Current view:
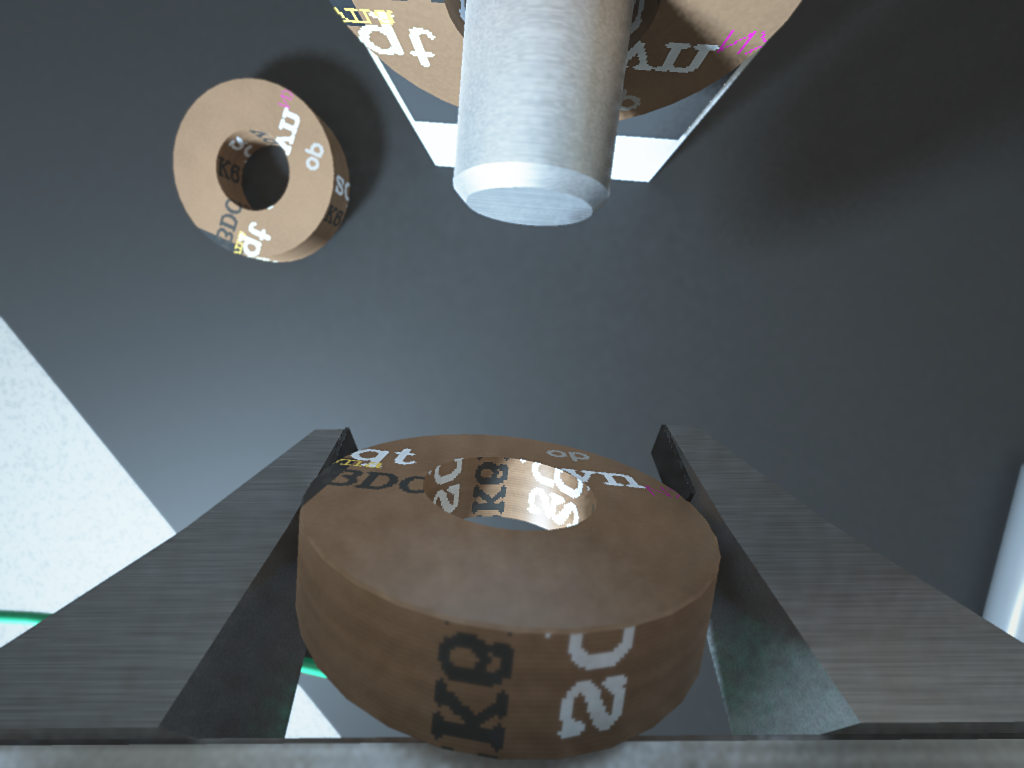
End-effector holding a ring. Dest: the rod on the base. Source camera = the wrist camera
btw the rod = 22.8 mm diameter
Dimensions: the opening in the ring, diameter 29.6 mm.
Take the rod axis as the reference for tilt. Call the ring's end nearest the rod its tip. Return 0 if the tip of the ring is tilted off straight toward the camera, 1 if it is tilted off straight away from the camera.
1

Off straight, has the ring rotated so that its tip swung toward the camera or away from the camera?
Away from the camera

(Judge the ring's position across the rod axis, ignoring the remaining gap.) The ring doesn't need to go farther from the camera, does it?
No, it doesn't.

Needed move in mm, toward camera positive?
2.5 mm

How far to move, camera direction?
2.5 mm toward the camera.

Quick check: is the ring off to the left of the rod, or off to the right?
It's off to the right.

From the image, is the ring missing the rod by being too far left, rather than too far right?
No
